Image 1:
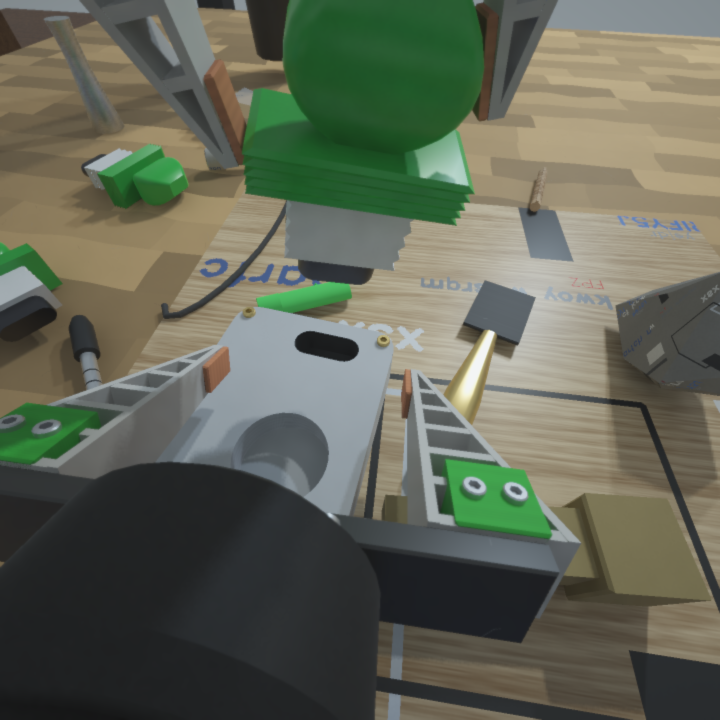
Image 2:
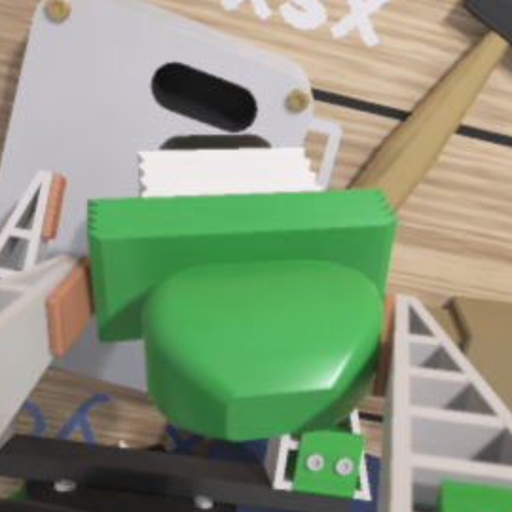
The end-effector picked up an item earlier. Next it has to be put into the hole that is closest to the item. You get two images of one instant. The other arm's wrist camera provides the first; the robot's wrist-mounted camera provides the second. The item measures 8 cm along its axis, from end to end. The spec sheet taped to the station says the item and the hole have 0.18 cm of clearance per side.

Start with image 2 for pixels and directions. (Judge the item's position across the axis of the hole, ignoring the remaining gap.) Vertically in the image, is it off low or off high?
Low
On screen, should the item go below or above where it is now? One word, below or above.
above
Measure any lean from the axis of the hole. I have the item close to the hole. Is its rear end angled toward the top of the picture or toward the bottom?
Bottom
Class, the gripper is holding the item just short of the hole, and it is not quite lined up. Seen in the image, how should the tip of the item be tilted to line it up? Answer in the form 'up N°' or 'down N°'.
down 11°
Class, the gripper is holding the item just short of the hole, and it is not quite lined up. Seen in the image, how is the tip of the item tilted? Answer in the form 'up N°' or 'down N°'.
up 11°
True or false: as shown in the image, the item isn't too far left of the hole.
True
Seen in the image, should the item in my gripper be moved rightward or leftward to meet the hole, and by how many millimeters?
Leftward, 5 mm
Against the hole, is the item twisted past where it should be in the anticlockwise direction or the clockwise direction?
anticlockwise
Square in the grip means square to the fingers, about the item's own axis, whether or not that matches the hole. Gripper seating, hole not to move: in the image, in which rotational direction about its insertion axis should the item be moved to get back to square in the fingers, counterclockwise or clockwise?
Counterclockwise
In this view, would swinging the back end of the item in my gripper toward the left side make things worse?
No
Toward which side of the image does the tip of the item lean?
Left
